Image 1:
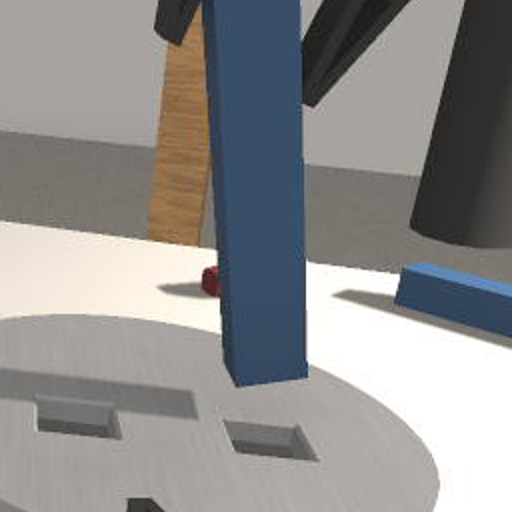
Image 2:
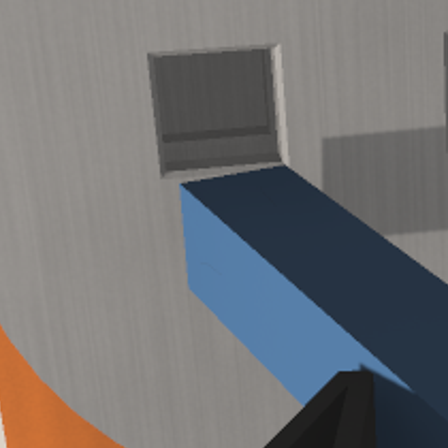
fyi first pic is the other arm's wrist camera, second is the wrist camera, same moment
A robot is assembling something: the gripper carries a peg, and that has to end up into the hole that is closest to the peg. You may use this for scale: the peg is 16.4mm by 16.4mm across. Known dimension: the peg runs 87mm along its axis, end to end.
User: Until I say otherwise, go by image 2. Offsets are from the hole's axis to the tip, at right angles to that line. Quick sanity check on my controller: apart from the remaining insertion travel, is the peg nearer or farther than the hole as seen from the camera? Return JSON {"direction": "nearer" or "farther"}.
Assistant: {"direction": "farther"}

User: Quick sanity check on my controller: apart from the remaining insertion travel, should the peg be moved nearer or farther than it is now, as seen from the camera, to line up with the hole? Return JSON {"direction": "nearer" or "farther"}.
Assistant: {"direction": "nearer"}

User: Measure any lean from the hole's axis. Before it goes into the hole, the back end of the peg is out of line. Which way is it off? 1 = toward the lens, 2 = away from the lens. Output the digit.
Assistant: 2

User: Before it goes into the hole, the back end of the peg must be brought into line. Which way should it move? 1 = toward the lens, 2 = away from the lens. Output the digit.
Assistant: 1

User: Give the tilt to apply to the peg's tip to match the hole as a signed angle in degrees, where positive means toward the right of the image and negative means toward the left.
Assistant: +15°
